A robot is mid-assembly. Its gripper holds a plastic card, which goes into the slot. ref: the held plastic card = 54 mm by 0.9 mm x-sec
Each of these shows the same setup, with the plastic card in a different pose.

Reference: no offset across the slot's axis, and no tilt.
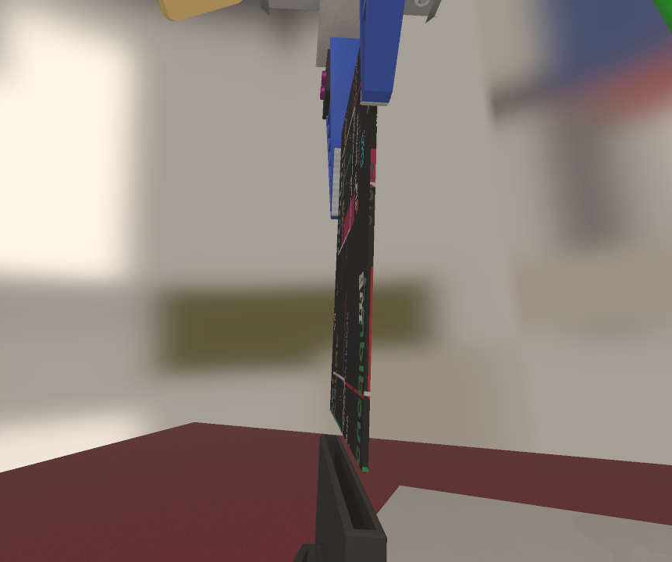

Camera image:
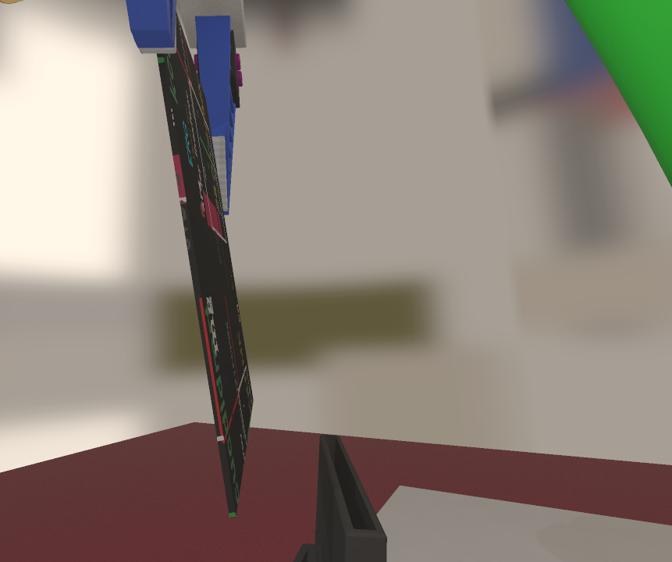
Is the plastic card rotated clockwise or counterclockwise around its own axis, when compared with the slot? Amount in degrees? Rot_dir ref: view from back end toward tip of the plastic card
4 degrees counterclockwise

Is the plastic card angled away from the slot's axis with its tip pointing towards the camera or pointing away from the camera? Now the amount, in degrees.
9 degrees away

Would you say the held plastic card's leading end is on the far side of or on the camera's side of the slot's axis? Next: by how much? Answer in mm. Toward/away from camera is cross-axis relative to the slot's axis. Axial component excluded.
2.4 mm to the camera's side

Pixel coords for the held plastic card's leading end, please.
(245, 440)

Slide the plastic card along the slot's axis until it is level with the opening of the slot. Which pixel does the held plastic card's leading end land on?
(243, 463)

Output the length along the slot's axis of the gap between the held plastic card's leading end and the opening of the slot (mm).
4.5

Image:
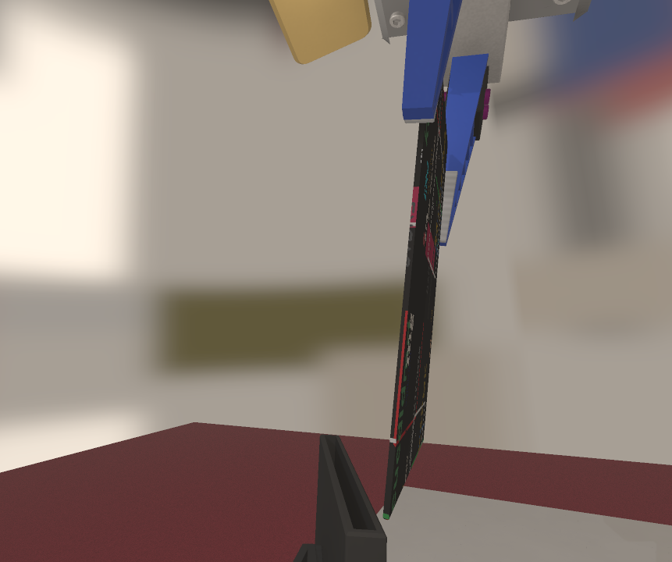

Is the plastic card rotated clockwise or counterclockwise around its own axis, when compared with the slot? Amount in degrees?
23 degrees clockwise

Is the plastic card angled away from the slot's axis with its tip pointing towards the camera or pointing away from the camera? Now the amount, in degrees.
2 degrees away

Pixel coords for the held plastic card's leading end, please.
(409, 468)

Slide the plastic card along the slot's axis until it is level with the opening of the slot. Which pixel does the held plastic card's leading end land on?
(409, 471)

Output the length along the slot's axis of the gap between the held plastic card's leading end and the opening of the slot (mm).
0.7

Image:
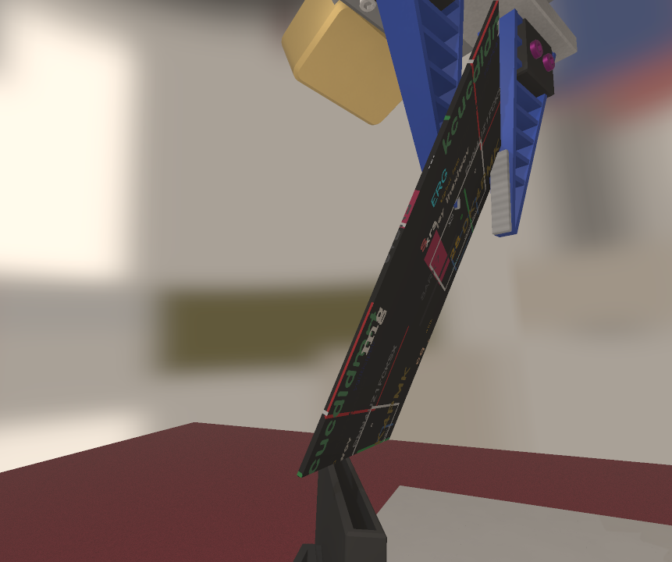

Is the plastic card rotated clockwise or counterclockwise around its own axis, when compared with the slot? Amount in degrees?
29 degrees clockwise

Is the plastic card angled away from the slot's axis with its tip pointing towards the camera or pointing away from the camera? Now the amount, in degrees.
4 degrees away

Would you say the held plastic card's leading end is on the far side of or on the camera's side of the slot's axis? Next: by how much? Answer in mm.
3.8 mm to the far side

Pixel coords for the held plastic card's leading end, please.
(355, 453)

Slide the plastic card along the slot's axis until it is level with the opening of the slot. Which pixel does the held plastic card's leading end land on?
(355, 462)

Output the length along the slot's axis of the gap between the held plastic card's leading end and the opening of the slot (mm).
2.0

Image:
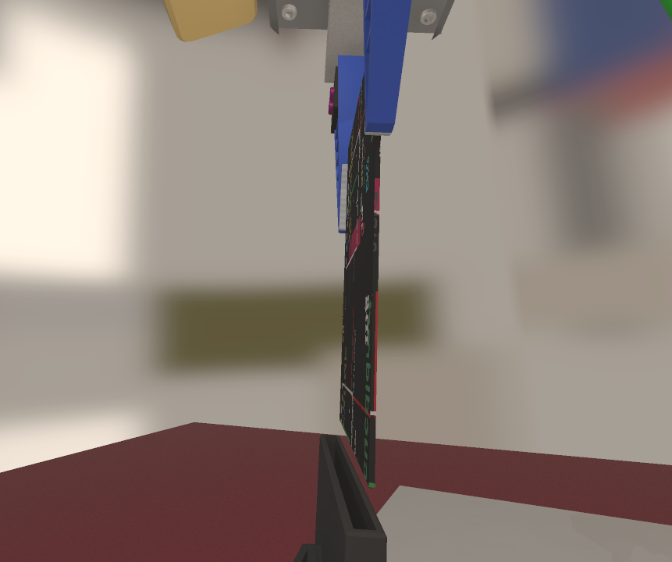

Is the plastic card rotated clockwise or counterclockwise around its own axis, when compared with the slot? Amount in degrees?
2 degrees clockwise

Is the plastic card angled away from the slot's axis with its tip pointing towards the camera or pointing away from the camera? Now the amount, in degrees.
0 degrees

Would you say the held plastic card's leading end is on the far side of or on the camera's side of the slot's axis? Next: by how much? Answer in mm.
4.3 mm to the far side

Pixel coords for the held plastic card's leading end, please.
(351, 443)

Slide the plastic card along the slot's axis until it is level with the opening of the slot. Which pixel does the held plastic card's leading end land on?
(351, 461)

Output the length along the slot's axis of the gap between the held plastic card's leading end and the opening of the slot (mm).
3.7

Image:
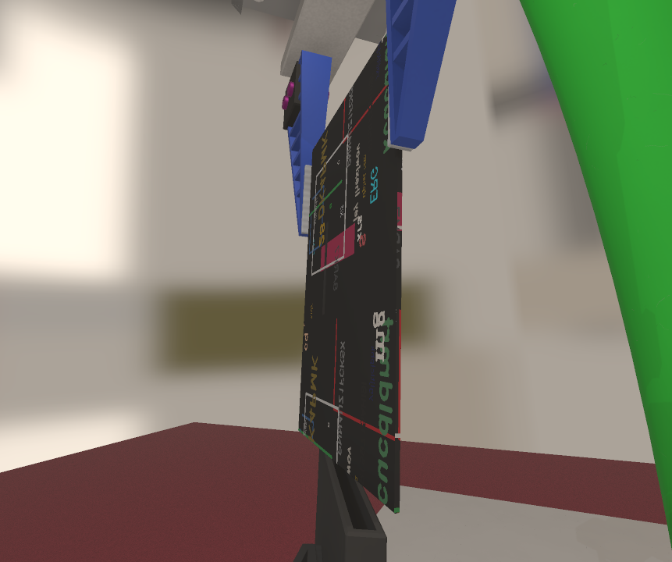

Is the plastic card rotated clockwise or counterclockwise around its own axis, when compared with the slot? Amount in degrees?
15 degrees counterclockwise

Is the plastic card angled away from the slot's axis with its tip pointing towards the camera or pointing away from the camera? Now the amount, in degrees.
0 degrees

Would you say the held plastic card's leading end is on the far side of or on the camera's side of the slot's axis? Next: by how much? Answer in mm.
1.7 mm to the far side

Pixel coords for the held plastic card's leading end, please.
(333, 459)

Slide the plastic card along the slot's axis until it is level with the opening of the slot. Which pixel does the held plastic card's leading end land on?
(332, 463)

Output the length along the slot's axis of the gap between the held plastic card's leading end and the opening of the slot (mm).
0.7
